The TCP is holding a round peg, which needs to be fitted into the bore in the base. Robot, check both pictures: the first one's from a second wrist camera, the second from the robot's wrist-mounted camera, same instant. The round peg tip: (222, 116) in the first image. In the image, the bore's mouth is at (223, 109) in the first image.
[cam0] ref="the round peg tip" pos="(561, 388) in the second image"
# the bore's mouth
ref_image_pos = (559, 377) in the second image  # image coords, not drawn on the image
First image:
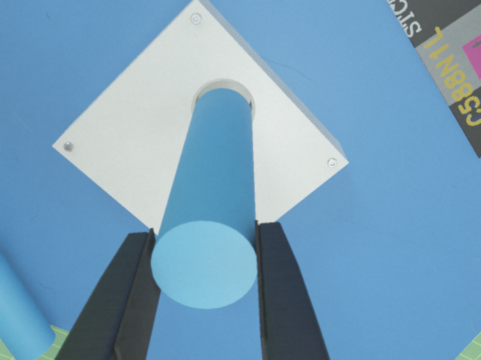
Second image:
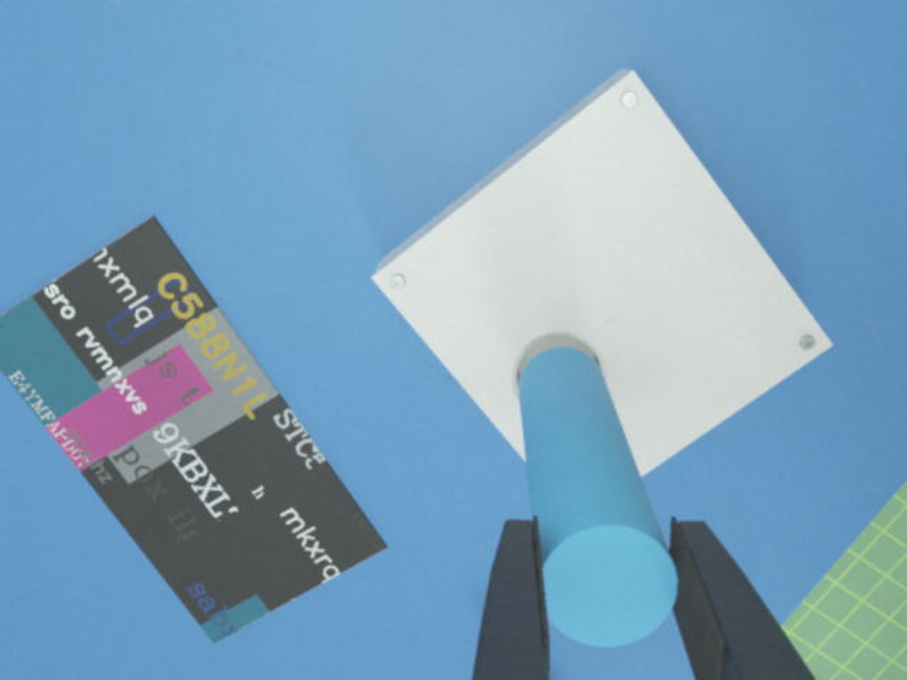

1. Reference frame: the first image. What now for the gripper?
It's lined up and straight, so guide it straight in.
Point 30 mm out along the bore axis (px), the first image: (221, 133)
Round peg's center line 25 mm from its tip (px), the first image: (220, 137)
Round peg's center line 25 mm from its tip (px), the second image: (568, 419)
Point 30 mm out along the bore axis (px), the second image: (566, 413)
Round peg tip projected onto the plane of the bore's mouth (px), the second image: (559, 377)
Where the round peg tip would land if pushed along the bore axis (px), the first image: (223, 109)
